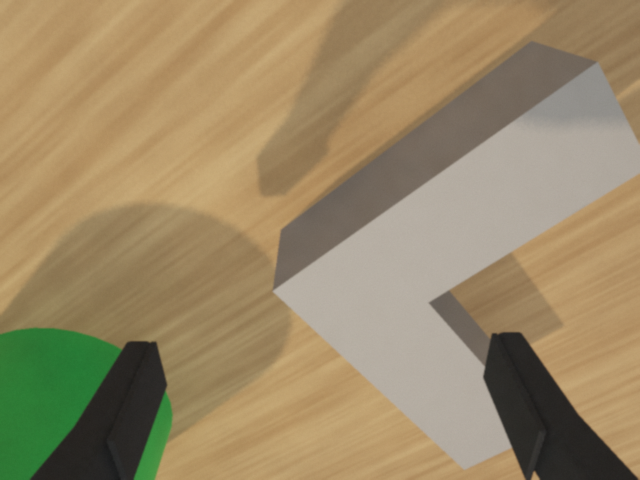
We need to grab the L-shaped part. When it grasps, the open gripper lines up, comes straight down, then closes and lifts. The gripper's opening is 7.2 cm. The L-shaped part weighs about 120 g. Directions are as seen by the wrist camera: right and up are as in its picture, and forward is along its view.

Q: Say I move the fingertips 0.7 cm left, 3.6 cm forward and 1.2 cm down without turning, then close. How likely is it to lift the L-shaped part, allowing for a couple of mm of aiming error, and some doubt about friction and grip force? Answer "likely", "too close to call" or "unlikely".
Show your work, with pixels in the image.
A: Open fingertips: [180, 373] and [421, 367]
Their height above the table: 2.5 cm
Way in: a finger hits the L-shaped part at [432, 370].
Answer: unlikely

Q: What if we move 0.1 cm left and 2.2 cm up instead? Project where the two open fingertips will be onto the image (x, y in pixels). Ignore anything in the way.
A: [157, 263] and [482, 254]
